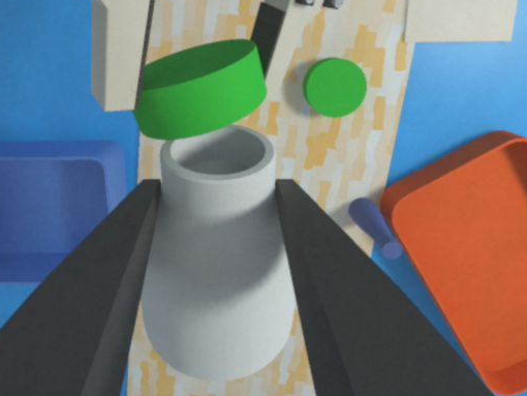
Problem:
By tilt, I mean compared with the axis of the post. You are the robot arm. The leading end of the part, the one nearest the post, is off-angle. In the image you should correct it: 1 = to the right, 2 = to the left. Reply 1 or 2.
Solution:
2
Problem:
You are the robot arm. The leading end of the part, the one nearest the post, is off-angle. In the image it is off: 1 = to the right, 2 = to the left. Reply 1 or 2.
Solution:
1
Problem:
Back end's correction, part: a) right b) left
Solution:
a
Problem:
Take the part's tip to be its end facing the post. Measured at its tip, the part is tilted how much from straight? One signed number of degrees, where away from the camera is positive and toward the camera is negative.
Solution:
-2°
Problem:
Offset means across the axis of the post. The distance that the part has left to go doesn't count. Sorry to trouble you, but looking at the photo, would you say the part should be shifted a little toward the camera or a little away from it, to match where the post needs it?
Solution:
toward
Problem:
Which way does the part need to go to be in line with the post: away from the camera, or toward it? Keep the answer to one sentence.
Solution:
It needs to go toward the camera.
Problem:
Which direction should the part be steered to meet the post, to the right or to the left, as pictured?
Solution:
It should be steered to the right.
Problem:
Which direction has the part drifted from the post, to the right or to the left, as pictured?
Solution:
It has drifted to the left.
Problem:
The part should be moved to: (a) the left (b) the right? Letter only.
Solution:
b
